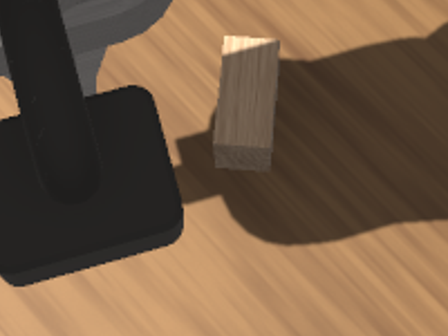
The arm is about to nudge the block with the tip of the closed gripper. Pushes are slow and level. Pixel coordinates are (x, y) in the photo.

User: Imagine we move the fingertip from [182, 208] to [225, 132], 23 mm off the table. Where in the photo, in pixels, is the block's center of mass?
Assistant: [247, 104]

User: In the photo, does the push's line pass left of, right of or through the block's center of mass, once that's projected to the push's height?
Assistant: Through it

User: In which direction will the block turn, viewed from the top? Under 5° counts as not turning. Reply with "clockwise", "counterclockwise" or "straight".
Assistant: straight
